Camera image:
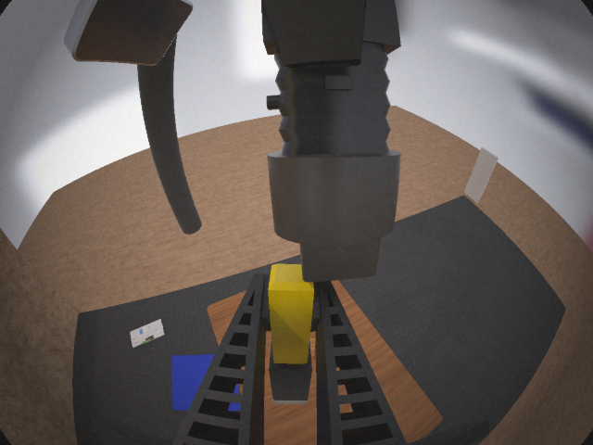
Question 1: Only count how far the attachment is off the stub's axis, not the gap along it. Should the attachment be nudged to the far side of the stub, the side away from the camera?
No
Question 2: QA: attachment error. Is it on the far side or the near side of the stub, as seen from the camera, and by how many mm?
Far side, 2 mm
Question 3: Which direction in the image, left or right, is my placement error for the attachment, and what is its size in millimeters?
Right, 15 mm
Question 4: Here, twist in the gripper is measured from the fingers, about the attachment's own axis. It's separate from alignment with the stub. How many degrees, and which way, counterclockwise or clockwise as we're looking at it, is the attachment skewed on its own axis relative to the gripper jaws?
18 degrees counterclockwise
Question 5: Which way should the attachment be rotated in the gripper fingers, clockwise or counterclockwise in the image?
Clockwise
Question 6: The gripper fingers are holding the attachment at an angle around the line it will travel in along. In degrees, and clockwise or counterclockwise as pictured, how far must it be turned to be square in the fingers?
18 degrees, clockwise
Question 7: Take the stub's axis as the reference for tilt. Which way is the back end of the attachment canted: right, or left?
It's canted left.
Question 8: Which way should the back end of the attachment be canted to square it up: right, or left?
It should be canted right.
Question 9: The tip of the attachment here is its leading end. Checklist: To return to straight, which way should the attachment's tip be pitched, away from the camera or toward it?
The tip should be pitched 3° toward the camera.
